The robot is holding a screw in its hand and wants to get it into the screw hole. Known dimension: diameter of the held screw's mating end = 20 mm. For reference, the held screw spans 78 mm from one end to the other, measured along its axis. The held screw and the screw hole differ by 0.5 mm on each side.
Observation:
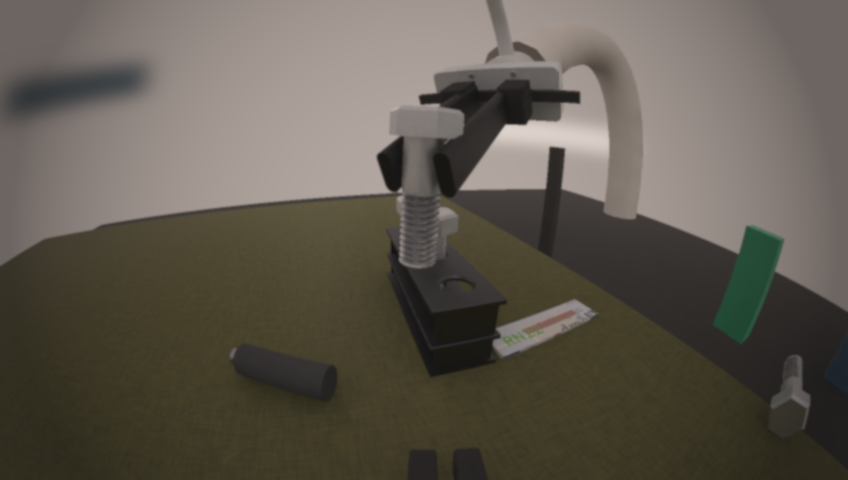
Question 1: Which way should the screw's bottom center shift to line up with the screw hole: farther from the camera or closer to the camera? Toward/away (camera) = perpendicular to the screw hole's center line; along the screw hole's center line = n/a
Farther
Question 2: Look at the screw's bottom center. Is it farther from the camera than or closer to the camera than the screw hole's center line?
Closer
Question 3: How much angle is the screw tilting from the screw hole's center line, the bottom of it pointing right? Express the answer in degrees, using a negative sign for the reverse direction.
-2
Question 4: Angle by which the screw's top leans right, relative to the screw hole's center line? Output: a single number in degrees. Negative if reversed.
2
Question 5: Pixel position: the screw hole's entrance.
(456, 283)
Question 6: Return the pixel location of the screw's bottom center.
(417, 261)
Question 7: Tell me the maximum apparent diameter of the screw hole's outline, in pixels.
34 px
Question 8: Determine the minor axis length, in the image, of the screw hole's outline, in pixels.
16 px
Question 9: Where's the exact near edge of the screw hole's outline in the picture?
(457, 292)
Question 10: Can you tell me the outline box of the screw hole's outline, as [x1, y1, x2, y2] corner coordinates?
[439, 276, 473, 292]
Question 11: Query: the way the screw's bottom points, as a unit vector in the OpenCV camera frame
[-0.06, 0.93, 0.36]
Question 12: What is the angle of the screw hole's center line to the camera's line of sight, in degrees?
62 degrees
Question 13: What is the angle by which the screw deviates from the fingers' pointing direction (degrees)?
66 degrees
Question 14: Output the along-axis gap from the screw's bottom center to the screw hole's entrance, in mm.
21.4 mm
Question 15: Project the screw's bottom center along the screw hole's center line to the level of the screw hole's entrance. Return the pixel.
(417, 295)
